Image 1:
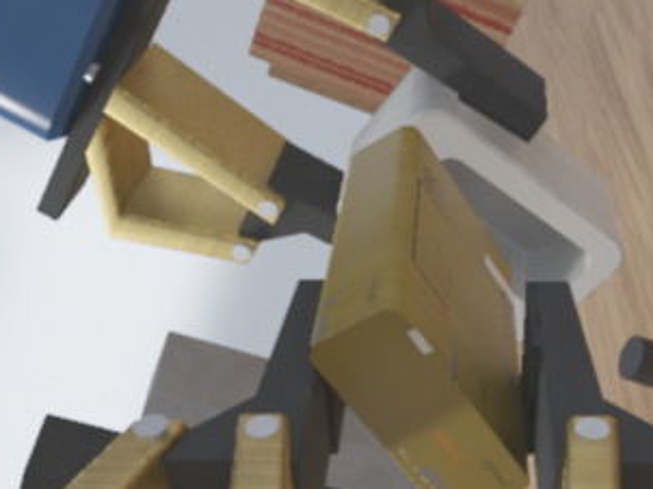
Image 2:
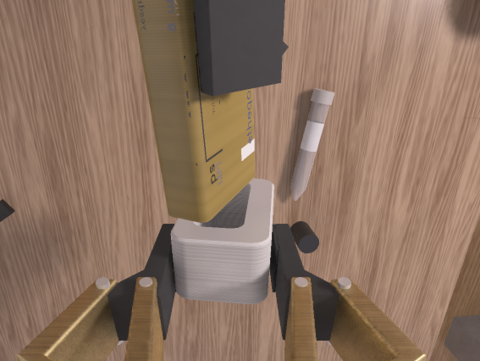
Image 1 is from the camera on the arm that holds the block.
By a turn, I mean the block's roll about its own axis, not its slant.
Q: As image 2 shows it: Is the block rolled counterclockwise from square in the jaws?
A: Yes
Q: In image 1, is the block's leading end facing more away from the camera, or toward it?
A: Away
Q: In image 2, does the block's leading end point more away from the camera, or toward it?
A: Away
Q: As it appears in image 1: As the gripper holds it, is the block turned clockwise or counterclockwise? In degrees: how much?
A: Counterclockwise, 32°
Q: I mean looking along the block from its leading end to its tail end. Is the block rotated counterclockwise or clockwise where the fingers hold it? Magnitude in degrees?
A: Clockwise, 32°
